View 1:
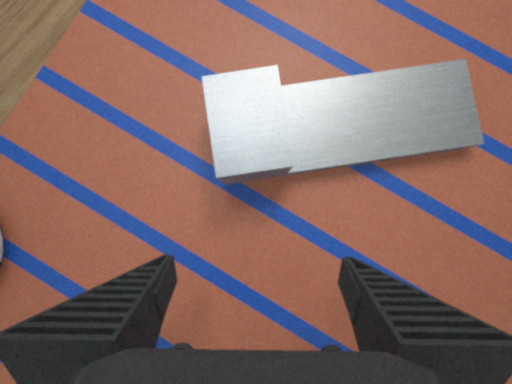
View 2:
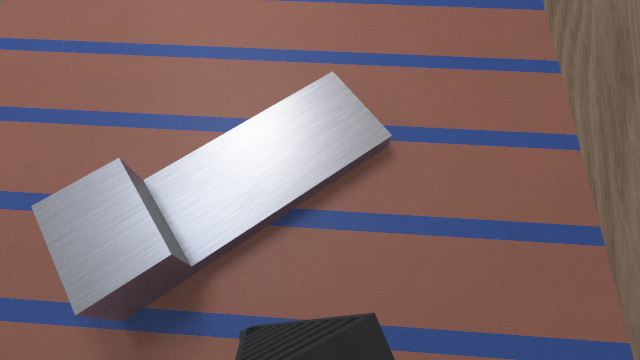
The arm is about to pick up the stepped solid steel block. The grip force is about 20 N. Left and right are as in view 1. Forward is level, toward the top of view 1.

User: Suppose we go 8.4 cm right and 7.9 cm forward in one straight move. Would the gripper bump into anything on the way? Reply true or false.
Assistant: false
